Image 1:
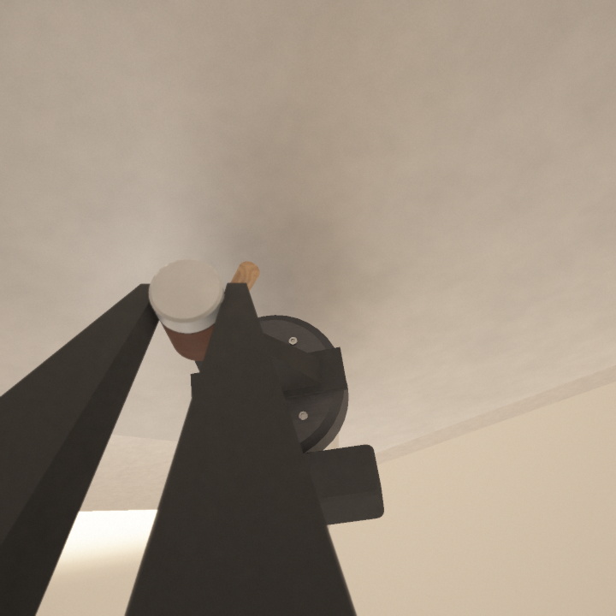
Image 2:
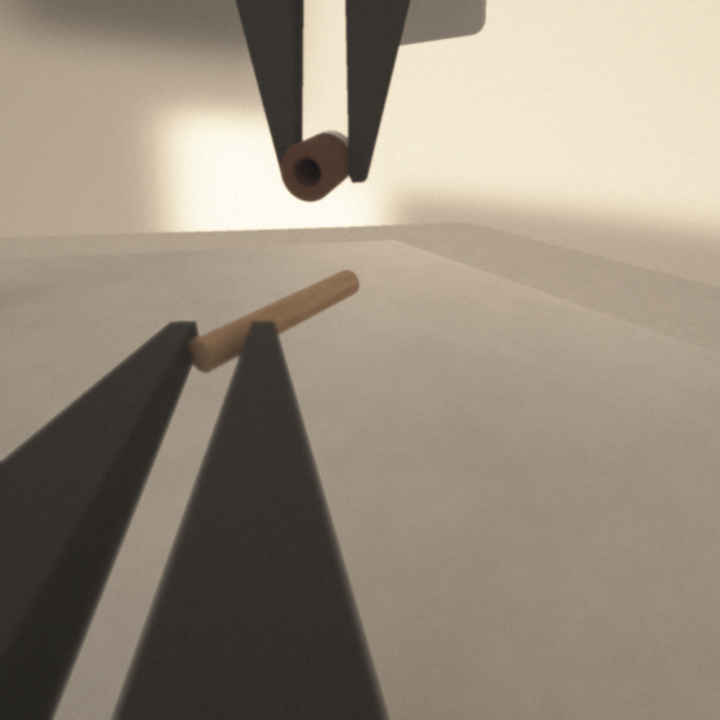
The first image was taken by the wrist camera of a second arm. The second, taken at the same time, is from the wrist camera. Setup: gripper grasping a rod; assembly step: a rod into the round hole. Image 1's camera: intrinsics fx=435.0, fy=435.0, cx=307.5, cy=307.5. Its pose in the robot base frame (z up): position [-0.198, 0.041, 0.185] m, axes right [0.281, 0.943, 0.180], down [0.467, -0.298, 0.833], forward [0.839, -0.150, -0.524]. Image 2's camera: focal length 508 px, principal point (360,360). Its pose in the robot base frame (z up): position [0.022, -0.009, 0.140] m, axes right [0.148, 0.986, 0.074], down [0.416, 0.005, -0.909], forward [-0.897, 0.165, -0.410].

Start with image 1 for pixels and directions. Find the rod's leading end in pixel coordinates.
(249,270)

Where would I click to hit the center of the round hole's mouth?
(201,333)

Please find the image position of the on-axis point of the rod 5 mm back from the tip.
(244,279)

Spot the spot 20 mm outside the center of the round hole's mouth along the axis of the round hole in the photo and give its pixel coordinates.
(209,359)

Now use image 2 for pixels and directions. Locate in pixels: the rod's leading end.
(348,282)

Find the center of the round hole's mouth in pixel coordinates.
(306,173)

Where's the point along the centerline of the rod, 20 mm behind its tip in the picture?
(298,307)

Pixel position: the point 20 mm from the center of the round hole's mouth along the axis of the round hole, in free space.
(278,191)

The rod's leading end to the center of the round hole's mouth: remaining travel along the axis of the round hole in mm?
11 mm

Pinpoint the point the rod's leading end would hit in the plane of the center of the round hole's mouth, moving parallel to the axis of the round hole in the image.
(358,267)

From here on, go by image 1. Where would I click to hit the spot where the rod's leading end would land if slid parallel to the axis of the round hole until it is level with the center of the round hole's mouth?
(248,250)

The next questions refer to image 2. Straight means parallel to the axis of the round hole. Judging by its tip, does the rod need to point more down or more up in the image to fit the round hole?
up

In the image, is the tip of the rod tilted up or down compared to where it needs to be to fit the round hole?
down

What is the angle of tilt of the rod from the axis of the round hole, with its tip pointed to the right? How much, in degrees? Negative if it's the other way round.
20

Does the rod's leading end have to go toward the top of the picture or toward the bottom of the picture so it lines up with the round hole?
up

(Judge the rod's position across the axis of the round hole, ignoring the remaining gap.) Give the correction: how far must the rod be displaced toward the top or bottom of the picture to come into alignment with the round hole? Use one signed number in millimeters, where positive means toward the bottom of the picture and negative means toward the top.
-23 mm

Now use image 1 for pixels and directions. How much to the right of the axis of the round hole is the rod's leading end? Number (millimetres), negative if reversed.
15

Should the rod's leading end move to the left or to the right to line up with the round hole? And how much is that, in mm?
left, 15 mm
